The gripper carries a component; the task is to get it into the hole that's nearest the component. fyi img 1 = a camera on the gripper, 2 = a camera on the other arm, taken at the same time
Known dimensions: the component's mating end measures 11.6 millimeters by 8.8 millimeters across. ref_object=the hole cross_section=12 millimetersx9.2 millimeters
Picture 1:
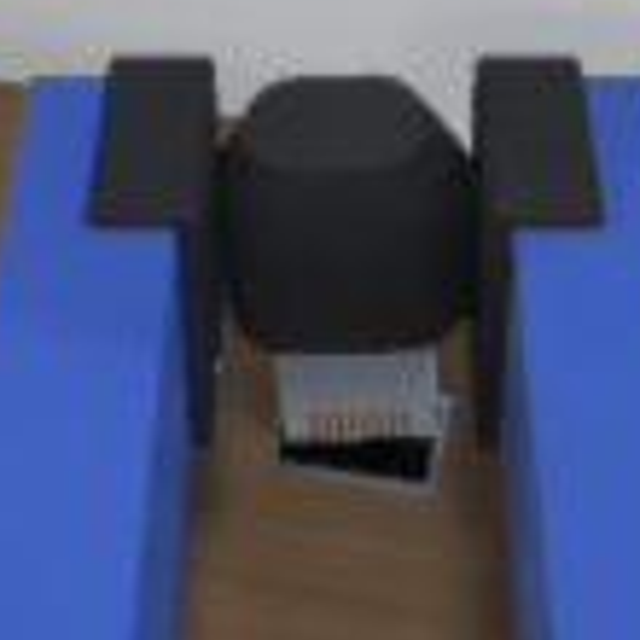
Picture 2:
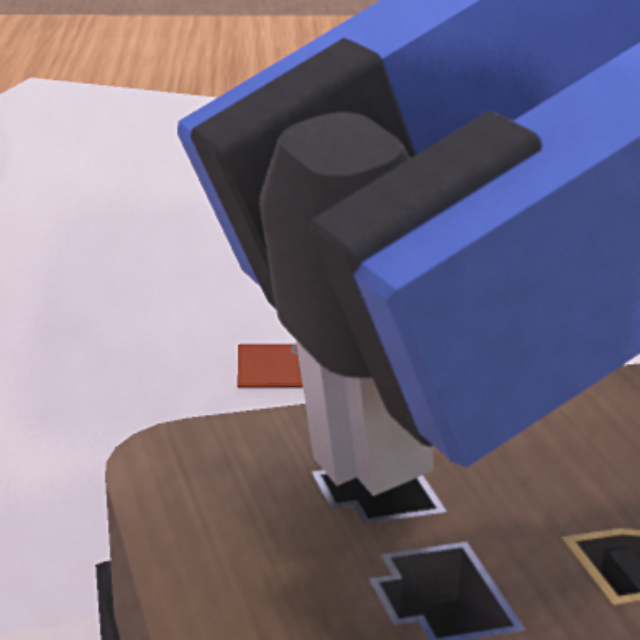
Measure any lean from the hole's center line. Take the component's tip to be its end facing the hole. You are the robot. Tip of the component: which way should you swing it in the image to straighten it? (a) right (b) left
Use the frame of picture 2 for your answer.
b
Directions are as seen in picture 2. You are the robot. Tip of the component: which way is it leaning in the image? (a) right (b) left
a
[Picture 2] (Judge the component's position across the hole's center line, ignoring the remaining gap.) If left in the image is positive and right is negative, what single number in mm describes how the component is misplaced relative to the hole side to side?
+1 mm
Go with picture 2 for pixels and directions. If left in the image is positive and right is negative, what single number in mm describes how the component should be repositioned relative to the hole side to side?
-1 mm
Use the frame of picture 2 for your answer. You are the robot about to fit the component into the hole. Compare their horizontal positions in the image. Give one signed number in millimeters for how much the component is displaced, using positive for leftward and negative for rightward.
+1 mm
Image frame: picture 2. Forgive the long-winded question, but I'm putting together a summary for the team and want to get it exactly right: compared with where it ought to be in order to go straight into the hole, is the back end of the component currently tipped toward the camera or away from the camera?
Toward
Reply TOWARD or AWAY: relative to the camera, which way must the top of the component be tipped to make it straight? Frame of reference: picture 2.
AWAY
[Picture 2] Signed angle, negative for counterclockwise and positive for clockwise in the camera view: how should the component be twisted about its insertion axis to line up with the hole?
10.1°
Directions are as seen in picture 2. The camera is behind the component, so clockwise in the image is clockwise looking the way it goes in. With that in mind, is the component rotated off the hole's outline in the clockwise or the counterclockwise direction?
It's rotated off in the counterclockwise direction.
